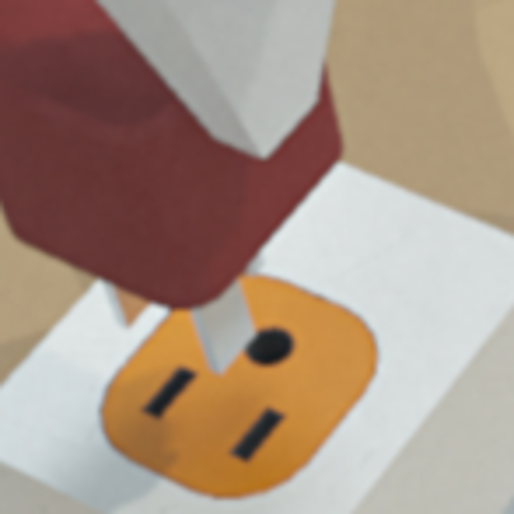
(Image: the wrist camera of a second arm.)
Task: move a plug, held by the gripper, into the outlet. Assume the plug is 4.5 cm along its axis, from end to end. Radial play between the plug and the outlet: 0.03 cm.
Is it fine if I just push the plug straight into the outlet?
Yes. It's lined up and straight, so slide it straight in.

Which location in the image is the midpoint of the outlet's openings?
[239, 381]

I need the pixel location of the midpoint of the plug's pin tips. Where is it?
[214, 299]

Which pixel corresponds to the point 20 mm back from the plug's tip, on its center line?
[176, 179]

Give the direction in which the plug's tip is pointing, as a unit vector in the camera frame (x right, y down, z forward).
[0.05, 0.61, 0.79]

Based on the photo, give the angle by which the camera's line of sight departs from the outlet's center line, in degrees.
39°

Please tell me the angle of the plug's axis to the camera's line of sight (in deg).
41°

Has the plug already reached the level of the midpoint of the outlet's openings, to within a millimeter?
no

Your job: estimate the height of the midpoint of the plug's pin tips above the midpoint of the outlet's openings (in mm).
15.0 mm

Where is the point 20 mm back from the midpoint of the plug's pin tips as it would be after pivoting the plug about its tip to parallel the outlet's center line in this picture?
[176, 179]

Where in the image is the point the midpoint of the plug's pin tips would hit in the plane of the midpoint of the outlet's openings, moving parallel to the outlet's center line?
[240, 381]
